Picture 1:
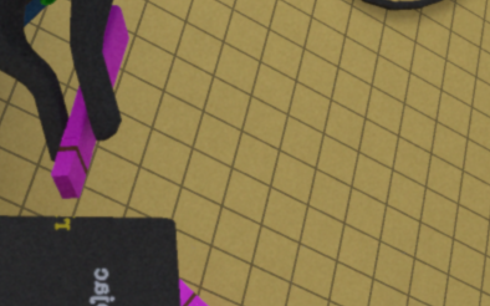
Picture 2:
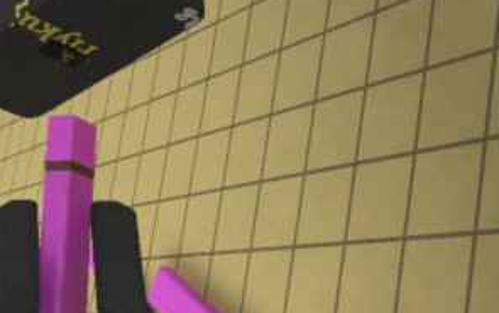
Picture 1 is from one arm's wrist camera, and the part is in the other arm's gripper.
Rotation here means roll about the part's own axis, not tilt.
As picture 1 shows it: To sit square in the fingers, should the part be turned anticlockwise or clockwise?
anticlockwise
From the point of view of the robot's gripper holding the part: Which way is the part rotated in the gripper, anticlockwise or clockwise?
anticlockwise
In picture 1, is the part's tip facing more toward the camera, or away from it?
toward
